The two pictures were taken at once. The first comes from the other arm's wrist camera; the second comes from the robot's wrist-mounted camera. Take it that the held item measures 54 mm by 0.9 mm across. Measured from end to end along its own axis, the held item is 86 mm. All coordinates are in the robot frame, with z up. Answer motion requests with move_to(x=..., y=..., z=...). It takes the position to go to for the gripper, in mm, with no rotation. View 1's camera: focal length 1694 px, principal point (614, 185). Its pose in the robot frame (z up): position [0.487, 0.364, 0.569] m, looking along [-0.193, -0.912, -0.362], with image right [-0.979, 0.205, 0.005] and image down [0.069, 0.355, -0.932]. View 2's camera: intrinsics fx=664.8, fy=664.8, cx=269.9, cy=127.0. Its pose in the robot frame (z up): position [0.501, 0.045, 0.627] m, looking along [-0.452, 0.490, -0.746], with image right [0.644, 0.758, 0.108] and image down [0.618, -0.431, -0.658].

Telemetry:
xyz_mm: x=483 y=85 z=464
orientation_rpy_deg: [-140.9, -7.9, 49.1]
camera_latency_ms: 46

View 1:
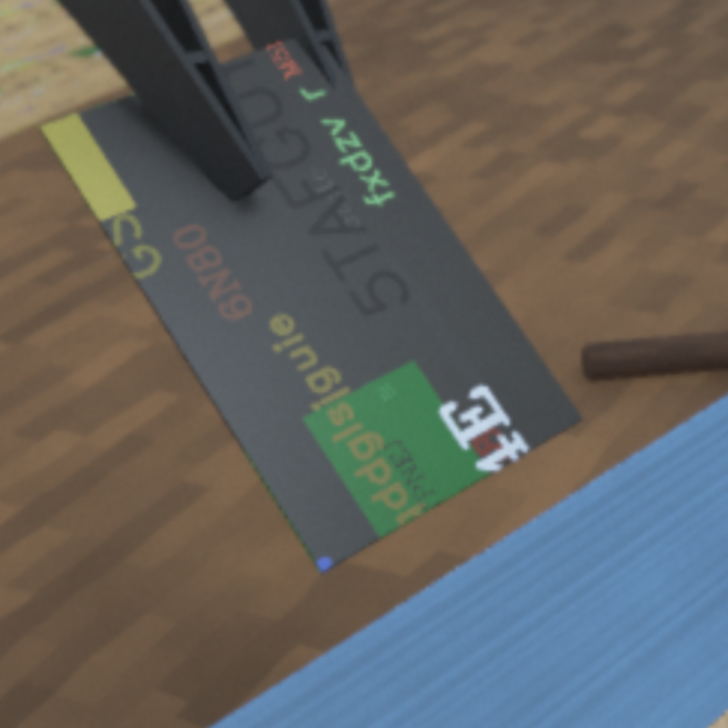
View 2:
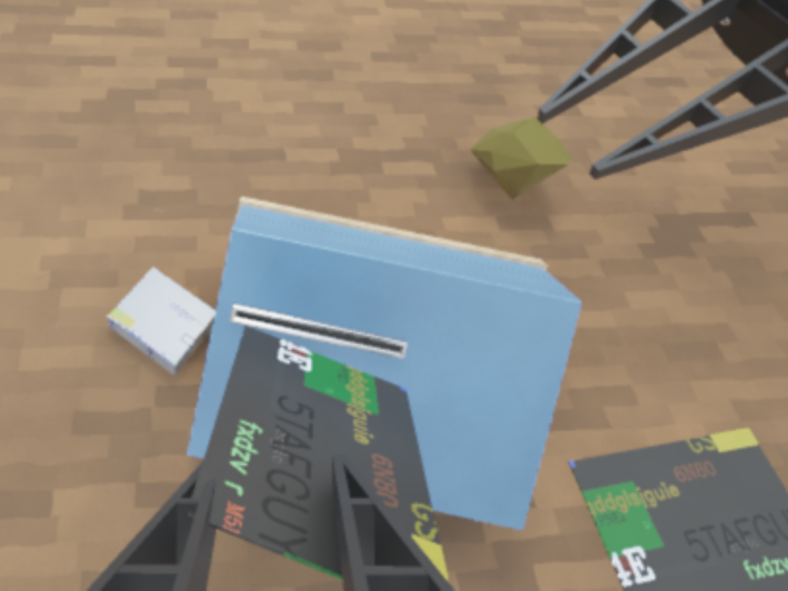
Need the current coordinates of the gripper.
x=483 y=85 z=464
